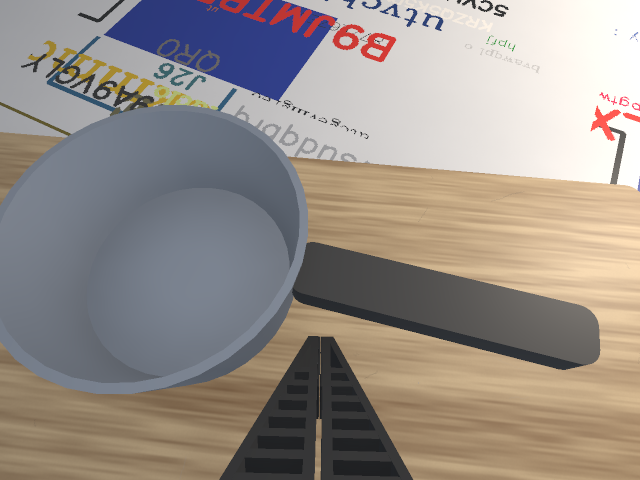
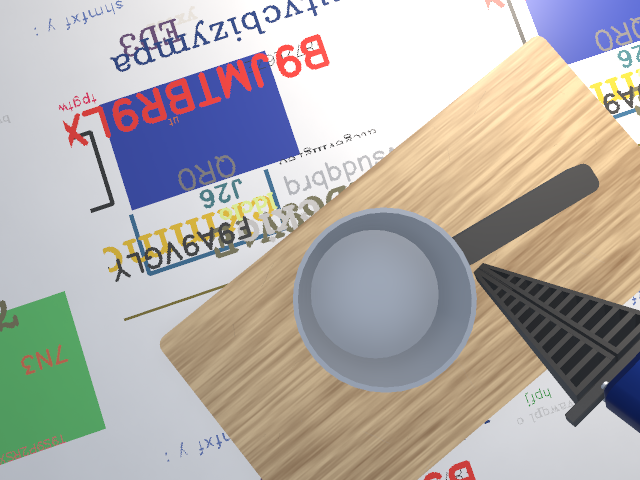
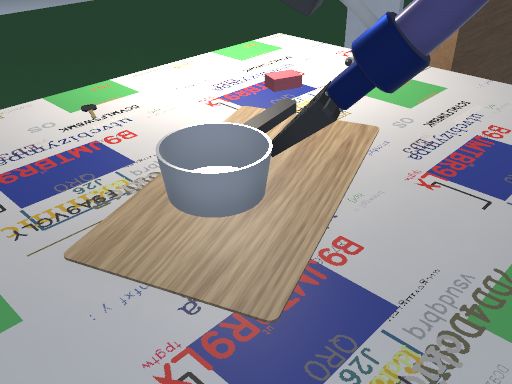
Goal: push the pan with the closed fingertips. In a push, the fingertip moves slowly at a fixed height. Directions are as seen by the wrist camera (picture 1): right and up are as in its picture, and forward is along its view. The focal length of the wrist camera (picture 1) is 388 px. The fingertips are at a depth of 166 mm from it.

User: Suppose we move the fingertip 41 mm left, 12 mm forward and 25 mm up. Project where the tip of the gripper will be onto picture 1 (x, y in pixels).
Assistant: [229, 289]

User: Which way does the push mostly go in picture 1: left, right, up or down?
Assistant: left

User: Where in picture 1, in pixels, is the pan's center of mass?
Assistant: [193, 262]

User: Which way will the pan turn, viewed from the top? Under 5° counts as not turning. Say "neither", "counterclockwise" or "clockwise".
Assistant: neither

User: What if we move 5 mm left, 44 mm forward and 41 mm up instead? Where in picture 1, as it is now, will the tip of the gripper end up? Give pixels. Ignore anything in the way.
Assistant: [311, 252]
